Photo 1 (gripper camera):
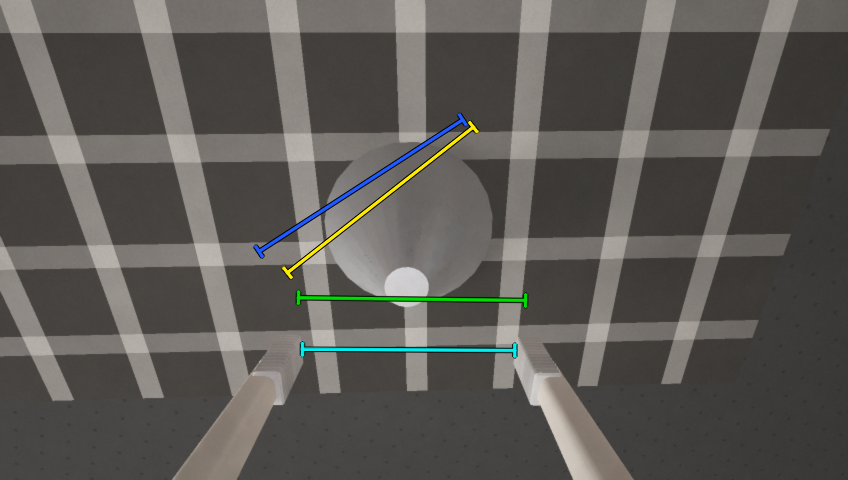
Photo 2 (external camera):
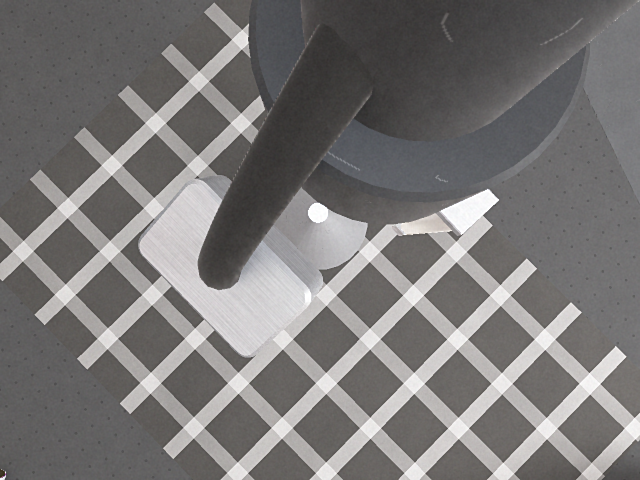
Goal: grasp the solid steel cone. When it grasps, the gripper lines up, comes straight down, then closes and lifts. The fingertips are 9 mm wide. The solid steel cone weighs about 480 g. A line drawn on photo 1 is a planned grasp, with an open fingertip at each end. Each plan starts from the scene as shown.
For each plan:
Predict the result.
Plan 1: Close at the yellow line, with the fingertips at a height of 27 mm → It slips out as the fingers close.
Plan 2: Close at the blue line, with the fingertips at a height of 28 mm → The fingers miss it, and close on air.
